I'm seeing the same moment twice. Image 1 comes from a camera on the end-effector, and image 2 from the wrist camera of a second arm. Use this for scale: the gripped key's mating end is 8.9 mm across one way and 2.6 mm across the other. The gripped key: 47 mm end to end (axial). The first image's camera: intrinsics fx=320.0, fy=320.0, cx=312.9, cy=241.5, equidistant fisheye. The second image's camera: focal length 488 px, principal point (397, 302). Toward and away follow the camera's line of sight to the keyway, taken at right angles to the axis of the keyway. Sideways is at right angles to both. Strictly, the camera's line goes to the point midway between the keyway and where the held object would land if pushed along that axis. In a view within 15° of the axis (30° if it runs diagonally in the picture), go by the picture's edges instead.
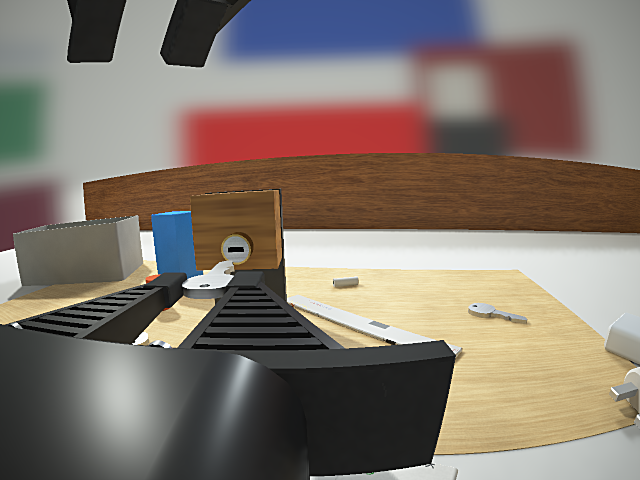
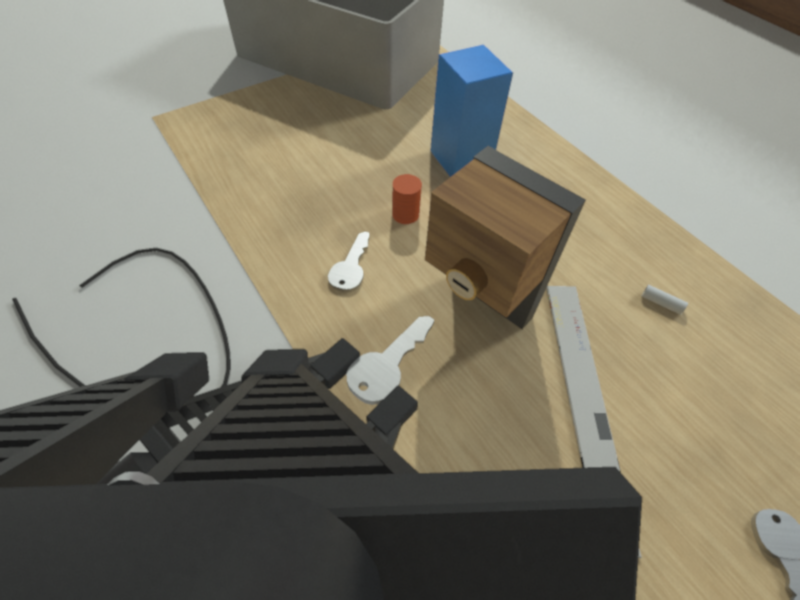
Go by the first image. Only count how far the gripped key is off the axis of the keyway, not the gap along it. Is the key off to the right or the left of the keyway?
It's off to the right.
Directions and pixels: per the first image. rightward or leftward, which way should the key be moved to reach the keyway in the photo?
leftward
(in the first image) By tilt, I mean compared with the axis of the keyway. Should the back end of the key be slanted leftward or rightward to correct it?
It should be slanted leftward.
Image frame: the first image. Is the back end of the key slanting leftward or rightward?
It slants rightward.
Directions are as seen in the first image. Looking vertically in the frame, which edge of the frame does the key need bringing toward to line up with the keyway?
The top edge
